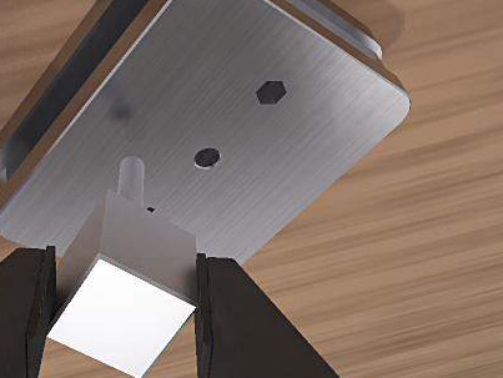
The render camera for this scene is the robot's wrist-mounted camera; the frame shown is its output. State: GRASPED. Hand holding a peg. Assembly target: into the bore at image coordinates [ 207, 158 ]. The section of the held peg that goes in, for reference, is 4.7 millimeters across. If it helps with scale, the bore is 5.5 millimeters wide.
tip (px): (132, 166)
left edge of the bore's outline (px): (195, 161)
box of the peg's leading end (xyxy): [120, 156, 144, 177]
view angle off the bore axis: 45°
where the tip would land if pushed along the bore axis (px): (126, 139)
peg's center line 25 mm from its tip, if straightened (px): (152, 264)

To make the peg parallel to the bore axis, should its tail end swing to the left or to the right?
right

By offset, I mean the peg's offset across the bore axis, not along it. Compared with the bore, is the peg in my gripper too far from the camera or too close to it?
It's too close to the camera.

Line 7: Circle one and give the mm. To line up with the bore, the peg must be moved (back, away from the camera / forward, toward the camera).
Back, away from the camera, 11.0 mm

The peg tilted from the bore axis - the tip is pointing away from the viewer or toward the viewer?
away

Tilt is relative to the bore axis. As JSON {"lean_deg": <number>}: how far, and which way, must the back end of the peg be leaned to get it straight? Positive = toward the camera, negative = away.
{"lean_deg": -20}
